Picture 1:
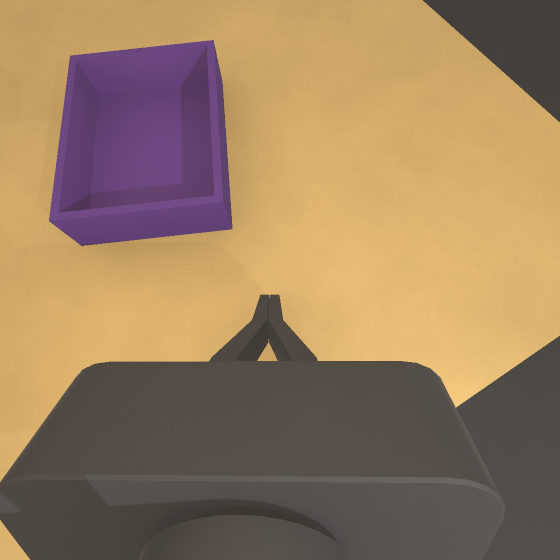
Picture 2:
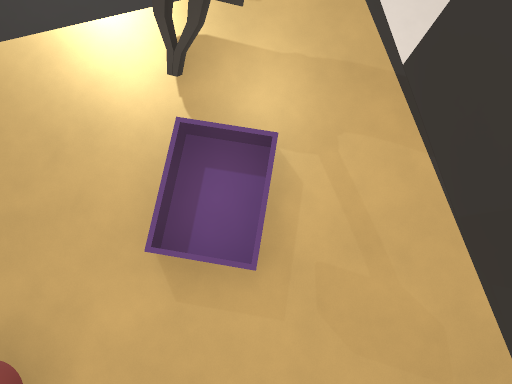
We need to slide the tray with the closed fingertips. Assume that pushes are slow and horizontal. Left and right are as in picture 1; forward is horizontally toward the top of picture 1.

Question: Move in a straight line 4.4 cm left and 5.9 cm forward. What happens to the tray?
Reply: It slides along with almost no turn.
